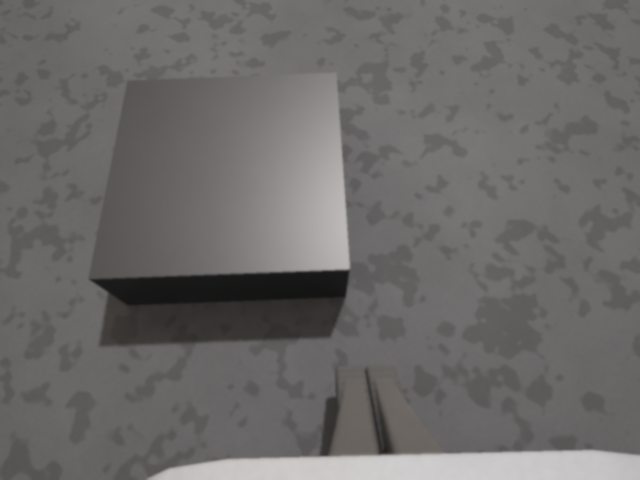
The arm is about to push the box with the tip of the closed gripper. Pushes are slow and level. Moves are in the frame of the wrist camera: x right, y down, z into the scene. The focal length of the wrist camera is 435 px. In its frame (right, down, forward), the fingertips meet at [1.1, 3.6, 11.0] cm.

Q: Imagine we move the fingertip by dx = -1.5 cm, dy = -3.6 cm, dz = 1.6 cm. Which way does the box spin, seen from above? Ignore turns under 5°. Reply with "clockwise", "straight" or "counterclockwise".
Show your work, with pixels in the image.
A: The push goes from [365, 383] to [307, 242].
In the image, it goes mostly up.
The center of mass is at [234, 186]. Projected to the push's height, it's at [236, 191].
The push's line passes right of the center of mass.
Pushing up, right of the center of mass, turns it counterclockwise.
Answer: counterclockwise

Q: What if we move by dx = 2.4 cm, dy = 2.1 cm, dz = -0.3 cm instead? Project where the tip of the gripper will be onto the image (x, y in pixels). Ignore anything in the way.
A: [464, 470]

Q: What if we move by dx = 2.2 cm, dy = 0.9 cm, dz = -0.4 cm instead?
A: [456, 424]
